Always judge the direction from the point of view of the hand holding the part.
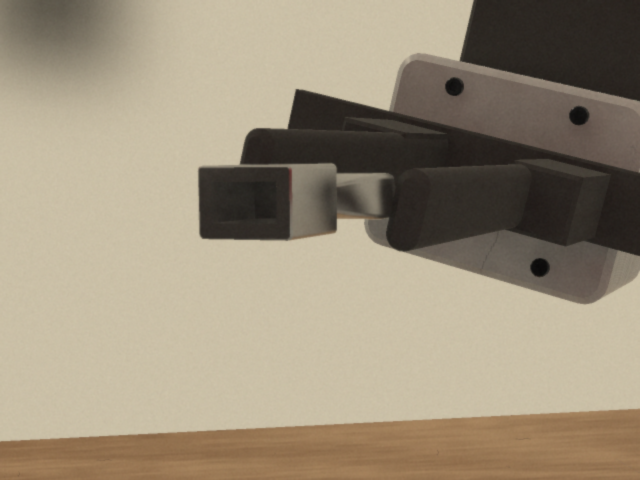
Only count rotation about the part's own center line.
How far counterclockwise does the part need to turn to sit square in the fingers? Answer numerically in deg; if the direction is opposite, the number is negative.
+14.4
